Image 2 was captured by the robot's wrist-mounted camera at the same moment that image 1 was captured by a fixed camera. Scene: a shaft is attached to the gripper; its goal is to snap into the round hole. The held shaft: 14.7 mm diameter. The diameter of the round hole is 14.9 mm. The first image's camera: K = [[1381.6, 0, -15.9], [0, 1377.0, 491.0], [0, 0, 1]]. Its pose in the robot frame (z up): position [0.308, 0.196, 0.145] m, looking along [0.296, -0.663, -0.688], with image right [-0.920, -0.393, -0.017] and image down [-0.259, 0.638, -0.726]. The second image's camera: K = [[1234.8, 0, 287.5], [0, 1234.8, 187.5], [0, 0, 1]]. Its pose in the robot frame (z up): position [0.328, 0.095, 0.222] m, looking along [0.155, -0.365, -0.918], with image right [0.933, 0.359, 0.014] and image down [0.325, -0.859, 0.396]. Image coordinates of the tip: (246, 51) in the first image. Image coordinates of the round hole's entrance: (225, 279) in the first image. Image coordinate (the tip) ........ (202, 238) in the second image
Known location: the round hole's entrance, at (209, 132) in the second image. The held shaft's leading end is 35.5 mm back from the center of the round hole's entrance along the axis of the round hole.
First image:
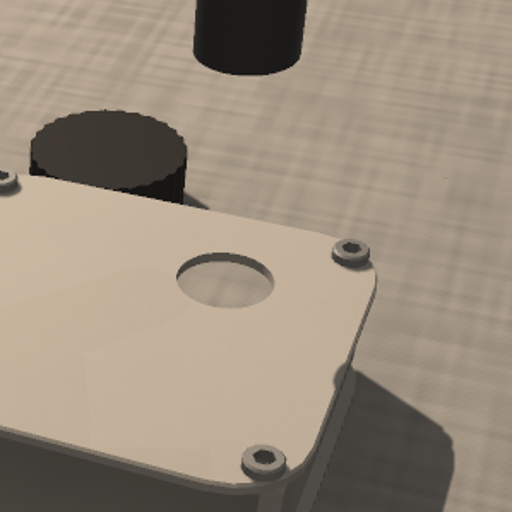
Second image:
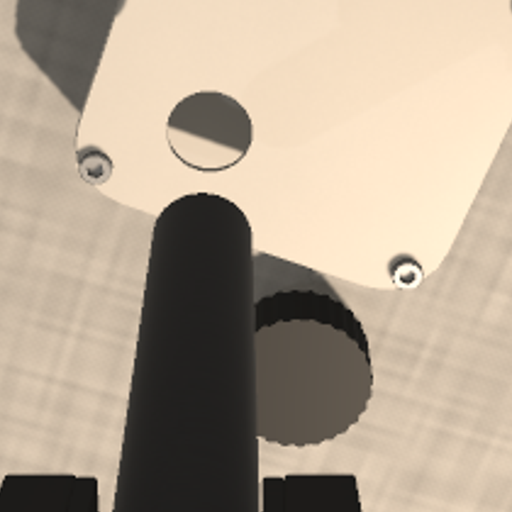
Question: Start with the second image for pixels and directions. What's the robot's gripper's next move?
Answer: Move the shaft 0.9 mm to the left and 3.2 mm nearer to the camera. Then guide it straight in.
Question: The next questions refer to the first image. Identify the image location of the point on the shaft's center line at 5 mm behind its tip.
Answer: (249, 16)
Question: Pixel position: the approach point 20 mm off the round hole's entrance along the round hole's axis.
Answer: (239, 164)
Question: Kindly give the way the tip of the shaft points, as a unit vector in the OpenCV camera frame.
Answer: [0.04, 0.73, 0.69]
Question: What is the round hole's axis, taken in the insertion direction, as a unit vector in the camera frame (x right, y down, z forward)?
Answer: [0.02, 0.73, 0.69]
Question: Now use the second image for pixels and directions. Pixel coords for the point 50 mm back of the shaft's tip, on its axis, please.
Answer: (191, 435)
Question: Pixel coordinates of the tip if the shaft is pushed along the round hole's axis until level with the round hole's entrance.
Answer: (212, 149)
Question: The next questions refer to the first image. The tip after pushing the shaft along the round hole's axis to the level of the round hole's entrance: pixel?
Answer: (220, 267)
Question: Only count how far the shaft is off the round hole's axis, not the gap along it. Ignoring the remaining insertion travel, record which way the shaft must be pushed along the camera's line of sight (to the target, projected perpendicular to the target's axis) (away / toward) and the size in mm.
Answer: Toward, 3.2 mm
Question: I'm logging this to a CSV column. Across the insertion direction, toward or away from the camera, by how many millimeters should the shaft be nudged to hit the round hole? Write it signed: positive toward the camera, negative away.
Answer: 3.2
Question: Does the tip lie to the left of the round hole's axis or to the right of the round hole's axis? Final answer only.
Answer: Left
